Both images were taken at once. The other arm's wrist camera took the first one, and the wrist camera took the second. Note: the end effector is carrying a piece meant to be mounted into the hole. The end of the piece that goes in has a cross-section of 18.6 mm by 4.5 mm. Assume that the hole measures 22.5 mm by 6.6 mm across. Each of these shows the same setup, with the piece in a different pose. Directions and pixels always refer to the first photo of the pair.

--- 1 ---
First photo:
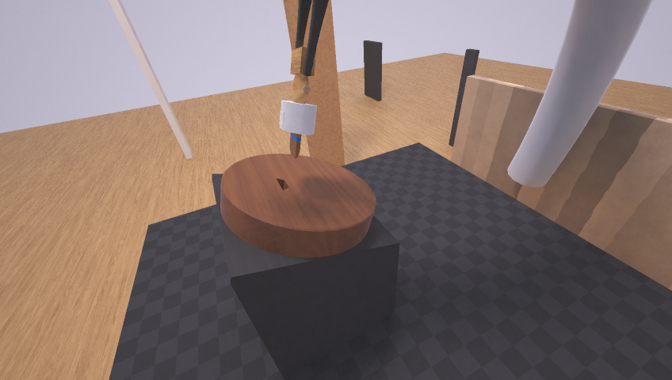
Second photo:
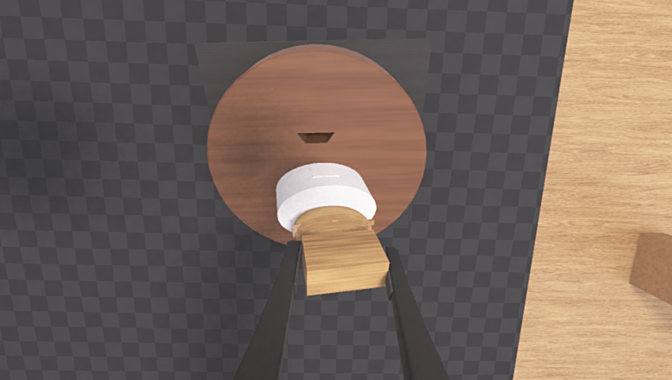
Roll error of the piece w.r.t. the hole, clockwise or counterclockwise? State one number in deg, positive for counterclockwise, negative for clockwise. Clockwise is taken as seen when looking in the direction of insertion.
-4
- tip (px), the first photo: (294, 156)
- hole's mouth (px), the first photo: (283, 183)

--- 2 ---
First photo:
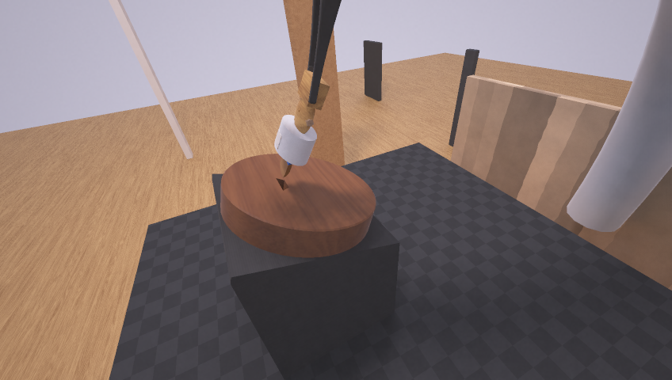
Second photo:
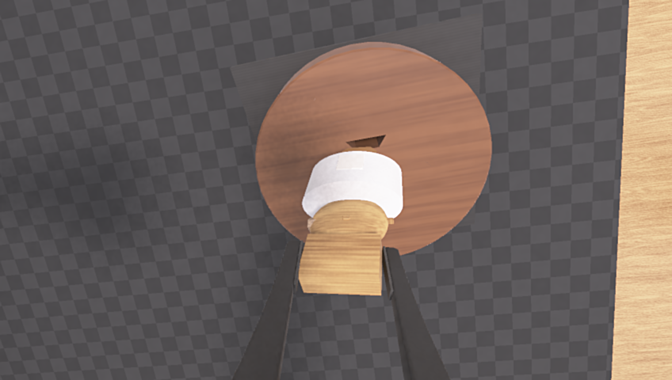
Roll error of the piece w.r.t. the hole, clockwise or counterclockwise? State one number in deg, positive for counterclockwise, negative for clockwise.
-3
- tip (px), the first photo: (283, 173)
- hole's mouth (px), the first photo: (283, 183)

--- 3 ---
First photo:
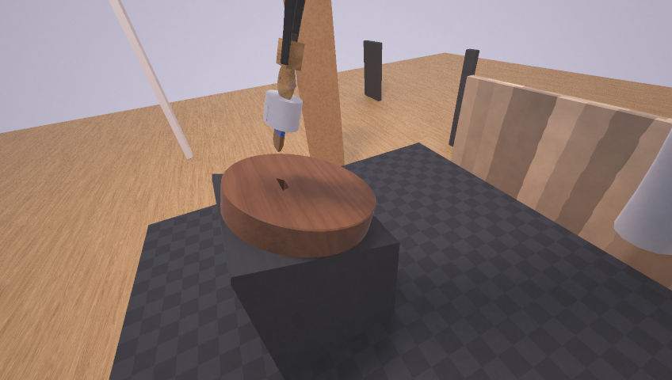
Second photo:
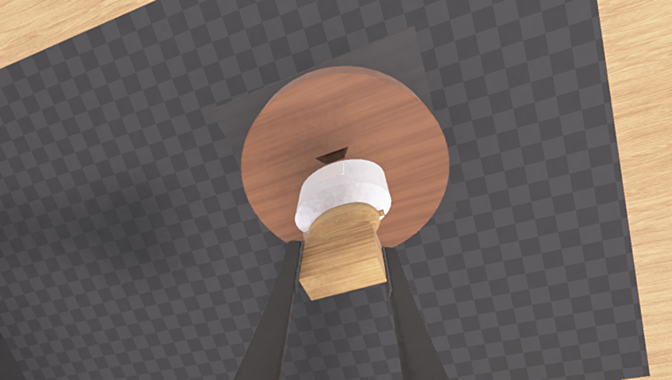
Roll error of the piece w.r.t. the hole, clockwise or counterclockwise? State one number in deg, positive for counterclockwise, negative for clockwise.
0
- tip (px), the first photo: (277, 149)
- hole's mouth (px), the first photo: (283, 183)

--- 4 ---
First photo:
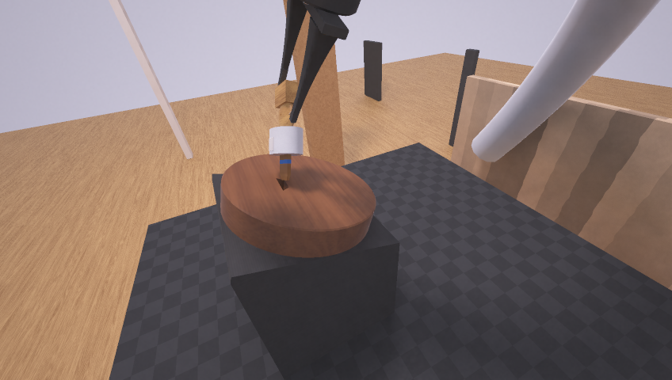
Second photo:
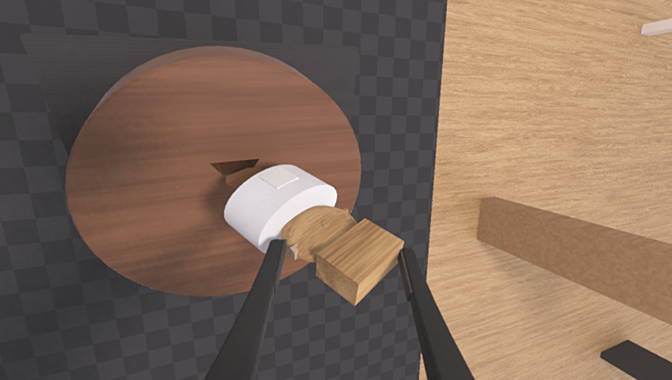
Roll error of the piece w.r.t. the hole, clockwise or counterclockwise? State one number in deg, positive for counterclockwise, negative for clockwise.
+2
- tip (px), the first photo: (285, 180)
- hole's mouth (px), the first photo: (283, 183)

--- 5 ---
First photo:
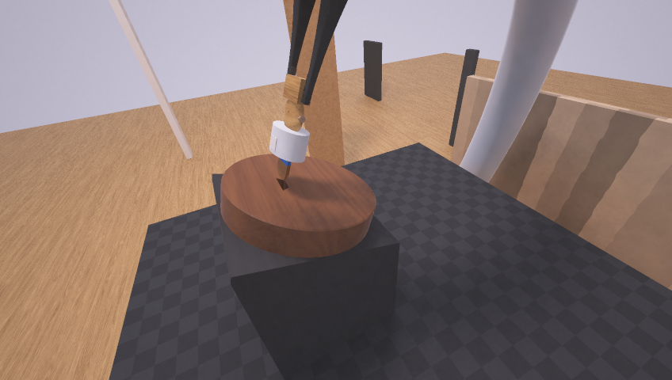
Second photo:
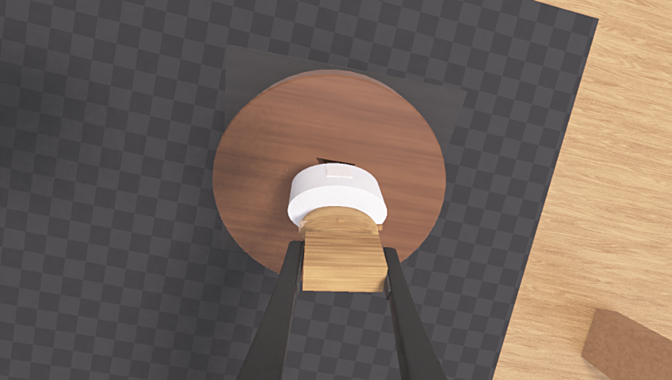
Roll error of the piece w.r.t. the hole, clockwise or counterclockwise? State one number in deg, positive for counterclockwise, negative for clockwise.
+5
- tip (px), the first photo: (282, 177)
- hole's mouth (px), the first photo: (283, 183)

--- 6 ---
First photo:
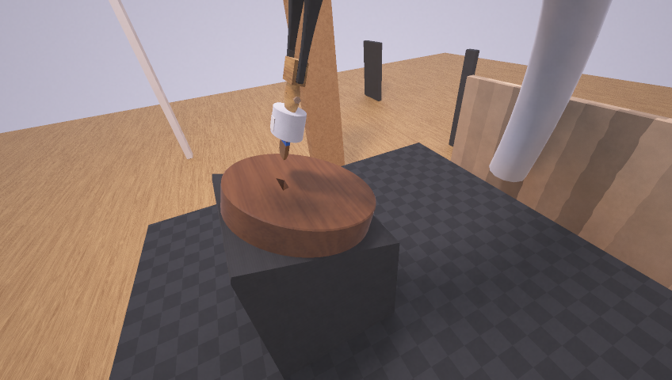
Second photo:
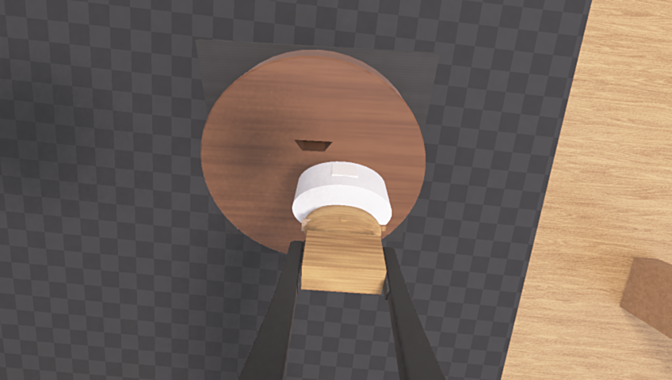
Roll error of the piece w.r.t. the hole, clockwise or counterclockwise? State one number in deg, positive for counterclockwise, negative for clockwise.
-2
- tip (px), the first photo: (283, 157)
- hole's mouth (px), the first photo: (283, 183)
